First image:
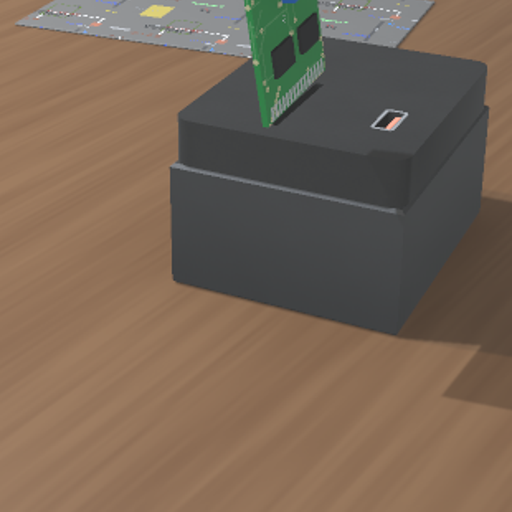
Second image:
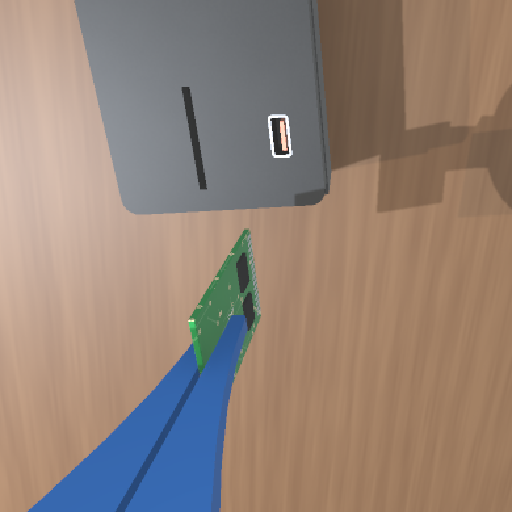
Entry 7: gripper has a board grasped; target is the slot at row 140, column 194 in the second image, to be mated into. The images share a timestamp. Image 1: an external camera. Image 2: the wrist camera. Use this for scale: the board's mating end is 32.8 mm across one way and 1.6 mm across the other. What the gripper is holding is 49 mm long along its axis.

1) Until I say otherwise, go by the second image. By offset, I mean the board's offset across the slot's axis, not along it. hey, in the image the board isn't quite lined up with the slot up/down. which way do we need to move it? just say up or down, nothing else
up
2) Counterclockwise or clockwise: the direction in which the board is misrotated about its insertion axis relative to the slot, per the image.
clockwise
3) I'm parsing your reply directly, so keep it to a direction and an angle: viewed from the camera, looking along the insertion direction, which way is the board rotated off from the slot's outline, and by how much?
clockwise 2°
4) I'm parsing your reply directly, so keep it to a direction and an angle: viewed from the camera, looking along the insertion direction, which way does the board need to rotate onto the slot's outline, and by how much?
counterclockwise 2°
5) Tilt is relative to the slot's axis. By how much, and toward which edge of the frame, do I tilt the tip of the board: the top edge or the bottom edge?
6° toward the bottom edge
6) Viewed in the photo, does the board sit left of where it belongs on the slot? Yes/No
No
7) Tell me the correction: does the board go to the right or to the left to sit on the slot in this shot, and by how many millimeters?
To the left, 17.2 millimeters
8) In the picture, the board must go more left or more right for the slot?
More left
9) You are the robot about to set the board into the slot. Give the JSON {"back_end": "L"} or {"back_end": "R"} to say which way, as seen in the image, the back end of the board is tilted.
{"back_end": "L"}
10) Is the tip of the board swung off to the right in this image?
Yes.
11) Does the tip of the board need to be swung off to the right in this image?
No.
